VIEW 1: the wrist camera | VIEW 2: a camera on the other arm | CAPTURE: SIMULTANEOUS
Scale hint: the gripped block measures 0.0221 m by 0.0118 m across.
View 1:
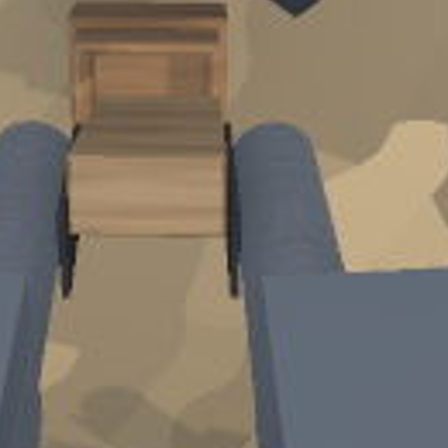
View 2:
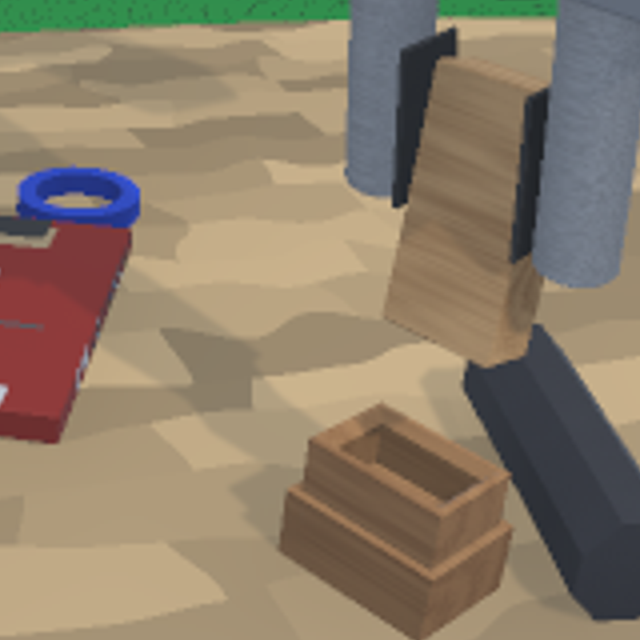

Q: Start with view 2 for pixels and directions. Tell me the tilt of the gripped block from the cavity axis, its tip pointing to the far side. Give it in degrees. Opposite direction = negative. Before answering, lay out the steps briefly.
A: If it were straight, the gripped block would be seen about 62° from end-on
It's seen about 70° from end-on
Its back end leans 70 - 62 = 8° to the far side, so its tip points to the near side
So: -8
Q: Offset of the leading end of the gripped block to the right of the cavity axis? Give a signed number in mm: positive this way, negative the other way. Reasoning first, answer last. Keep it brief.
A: Tip at (452, 338), cavity at (410, 454)
Gap along the axis ≈ 24.6 mm
Pushed straight in, it lands at (430, 460)
Its miss has a component of 21.4 px right
Scale that way ≈ 5.64 px/mm
Offset = 21.4 / 5.64 = 3.8 mm
So: +3.8
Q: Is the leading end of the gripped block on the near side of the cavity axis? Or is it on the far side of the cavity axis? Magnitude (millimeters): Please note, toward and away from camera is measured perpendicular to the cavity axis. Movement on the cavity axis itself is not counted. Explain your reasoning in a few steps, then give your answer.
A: View 2: tip at (452, 338), cavity at (410, 454)
View 1: tip at (159, 127), cavity at (145, 90)
Let g be the gap along the axis, d the offset away from view 2's camera, and s the offset to the right in view 2
s ≈ 3.8 mm
In view 2 it looks 20.3 mm out along the axis: 0.84 g + 0.54 d = 20.3
In view 1 it looks 6.5 mm out along the axis: 0.34 g - 0.72 d - 0.6 s = 6.5
Solving: g = 24.6 mm, d = -0.6 mm
So: near side, 0.6 mm
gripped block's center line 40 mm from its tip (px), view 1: (148, 187)
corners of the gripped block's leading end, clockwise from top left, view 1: (102, 97), (217, 99), (217, 156), (102, 154)
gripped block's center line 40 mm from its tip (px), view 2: (506, 107)
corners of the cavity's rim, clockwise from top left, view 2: (336, 439), (383, 414), (483, 470), (438, 498)
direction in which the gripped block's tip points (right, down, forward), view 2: [-0.13, 0.92, 0.38]
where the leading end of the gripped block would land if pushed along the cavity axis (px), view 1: (163, 83)
